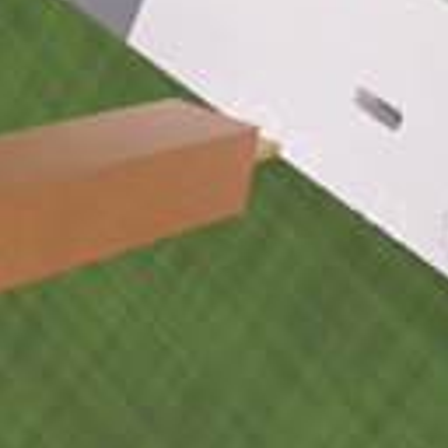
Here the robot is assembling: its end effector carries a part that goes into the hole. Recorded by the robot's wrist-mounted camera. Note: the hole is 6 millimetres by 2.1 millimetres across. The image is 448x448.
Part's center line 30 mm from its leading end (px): [64, 193]
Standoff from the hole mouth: 0.0178 m
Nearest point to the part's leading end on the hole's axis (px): [265, 115]
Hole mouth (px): [377, 108]
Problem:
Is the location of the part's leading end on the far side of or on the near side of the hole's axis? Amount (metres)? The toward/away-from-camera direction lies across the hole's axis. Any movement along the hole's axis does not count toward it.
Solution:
Far side, 0.0011 m
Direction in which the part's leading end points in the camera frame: [0.54, -0.17, 0.82]
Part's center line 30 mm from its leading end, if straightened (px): [21, 160]
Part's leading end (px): [257, 141]
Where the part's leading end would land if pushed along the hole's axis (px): [369, 132]
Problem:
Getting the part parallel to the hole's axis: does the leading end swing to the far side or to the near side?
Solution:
Near side
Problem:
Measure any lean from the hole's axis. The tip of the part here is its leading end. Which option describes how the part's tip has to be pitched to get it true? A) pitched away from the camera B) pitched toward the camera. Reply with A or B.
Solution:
B
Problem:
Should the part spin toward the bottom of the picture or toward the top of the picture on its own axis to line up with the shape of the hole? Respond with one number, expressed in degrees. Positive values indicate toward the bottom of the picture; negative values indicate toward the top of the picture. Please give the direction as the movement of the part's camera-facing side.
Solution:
+14
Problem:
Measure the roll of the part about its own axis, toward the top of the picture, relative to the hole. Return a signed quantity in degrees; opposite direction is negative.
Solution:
+14
